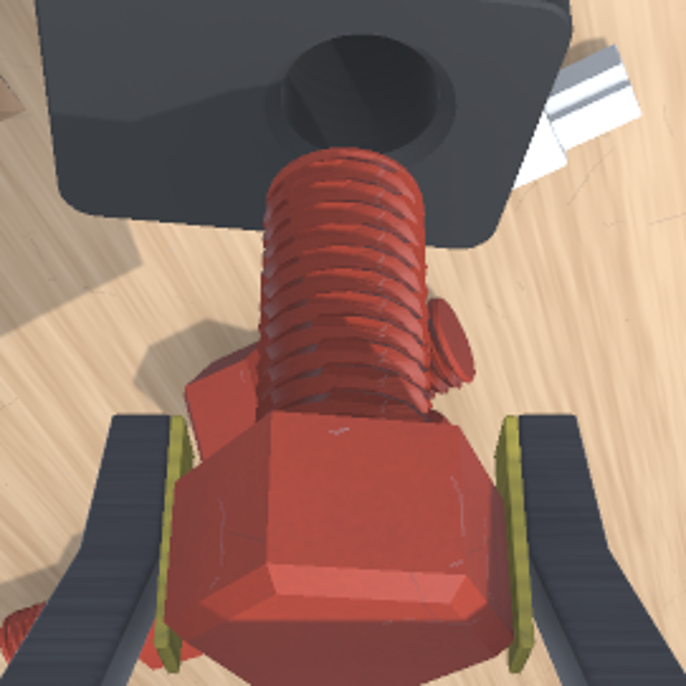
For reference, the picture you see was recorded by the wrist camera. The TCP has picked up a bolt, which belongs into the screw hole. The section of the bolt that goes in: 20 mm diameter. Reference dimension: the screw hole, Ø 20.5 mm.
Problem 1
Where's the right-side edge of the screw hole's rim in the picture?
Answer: (440, 110)
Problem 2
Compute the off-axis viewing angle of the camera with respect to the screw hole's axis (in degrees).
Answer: 44 degrees
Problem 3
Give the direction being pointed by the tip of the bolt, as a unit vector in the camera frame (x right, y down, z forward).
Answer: [0.00, -0.89, 0.45]
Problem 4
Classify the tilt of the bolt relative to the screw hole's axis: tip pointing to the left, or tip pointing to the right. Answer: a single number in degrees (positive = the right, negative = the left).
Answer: 0
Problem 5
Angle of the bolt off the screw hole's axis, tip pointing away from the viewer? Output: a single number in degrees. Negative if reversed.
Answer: 1
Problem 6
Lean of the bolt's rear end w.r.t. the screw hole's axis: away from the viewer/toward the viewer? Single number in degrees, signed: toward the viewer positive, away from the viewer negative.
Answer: 1
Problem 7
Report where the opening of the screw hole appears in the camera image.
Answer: (360, 110)
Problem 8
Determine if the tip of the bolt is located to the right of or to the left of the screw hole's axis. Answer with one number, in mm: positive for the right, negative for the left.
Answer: -2.1
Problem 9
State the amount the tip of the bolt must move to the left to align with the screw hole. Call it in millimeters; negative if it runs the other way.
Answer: -2.1
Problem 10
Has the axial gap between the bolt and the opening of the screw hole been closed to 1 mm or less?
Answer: No
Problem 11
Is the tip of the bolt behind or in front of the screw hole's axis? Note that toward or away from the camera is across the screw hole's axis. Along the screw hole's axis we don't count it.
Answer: Behind
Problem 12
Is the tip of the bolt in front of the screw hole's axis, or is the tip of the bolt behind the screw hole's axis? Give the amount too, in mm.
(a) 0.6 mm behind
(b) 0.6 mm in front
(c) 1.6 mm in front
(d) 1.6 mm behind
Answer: d
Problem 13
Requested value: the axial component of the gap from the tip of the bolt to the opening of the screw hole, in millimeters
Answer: 13.5 mm
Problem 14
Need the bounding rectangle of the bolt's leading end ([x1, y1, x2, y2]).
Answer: [271, 147, 416, 249]
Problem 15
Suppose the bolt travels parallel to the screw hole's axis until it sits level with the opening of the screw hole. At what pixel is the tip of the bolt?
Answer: (344, 120)
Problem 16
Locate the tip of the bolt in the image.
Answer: (344, 201)
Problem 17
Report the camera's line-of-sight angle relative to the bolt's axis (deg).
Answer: 48 degrees
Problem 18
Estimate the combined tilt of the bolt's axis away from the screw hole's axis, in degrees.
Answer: 1 degree
